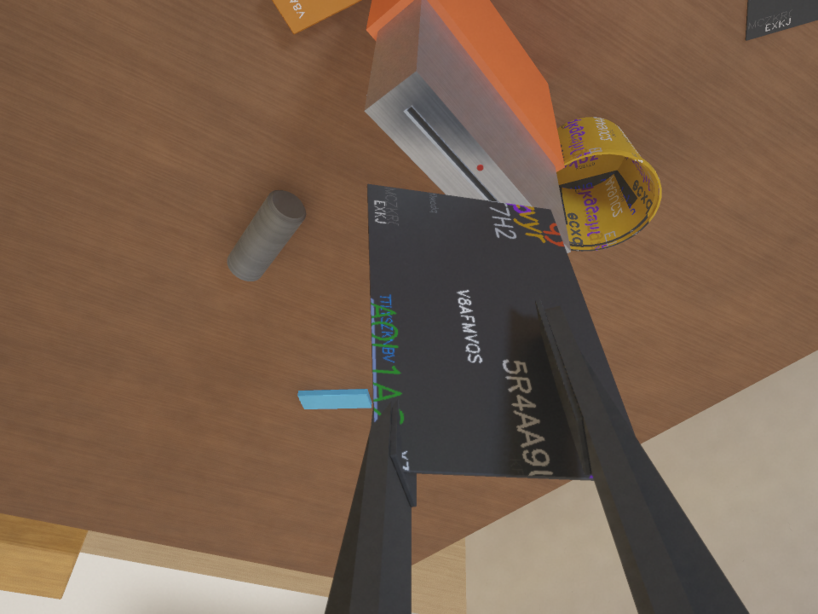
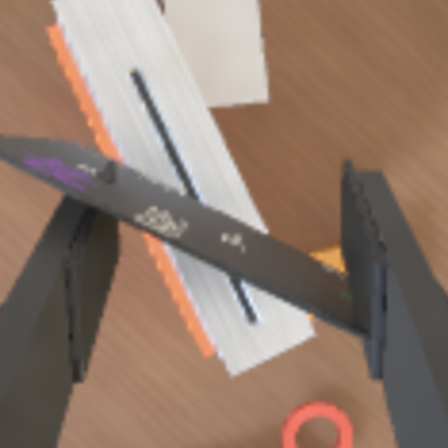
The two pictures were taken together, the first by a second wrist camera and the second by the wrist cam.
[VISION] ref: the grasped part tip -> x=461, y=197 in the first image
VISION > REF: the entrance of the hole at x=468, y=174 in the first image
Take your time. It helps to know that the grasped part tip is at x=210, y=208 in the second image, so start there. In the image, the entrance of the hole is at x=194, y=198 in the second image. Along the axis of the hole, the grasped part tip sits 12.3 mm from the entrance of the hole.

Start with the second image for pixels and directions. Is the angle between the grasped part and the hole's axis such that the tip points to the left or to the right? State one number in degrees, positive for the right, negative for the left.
7

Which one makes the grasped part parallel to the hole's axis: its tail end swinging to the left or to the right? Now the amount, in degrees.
7 deg right

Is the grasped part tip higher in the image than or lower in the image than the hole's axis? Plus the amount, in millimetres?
1.8 mm lower

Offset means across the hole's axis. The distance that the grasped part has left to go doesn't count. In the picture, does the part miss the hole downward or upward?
It misses downward in the picture.

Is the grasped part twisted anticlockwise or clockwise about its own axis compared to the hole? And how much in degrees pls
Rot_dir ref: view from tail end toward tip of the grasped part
38 deg anticlockwise

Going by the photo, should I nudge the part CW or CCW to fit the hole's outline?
Nudge it 38° CW.

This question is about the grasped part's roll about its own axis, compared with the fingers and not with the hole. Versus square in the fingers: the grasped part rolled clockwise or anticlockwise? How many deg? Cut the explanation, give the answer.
27 deg clockwise

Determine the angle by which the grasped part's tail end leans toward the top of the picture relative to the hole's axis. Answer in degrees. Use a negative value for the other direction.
-2

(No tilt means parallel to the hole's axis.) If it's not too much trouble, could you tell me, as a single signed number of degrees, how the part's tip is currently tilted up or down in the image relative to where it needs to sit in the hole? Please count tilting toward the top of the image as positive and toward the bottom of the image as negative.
+2°
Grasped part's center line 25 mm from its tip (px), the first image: x=473, y=256
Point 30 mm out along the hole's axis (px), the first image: x=470, y=244
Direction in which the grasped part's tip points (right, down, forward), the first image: [-0.07, -0.72, 0.69]
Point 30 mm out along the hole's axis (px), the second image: x=208, y=200
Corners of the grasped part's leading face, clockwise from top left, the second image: x=86, y=144, x=336, y=268, x=333, y=272, x=84, y=148
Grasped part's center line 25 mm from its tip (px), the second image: x=205, y=216
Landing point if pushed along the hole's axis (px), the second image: x=204, y=207
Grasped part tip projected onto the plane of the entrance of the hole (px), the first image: x=461, y=171
